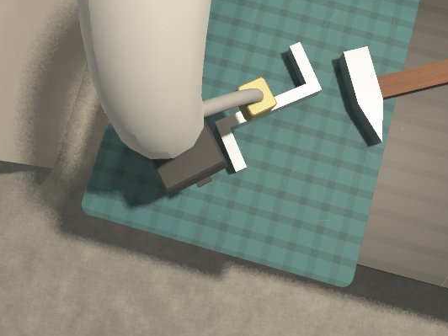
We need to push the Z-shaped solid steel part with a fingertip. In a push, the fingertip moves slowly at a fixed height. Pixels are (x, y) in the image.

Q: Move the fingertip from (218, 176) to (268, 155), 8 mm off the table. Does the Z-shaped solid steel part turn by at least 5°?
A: Yes
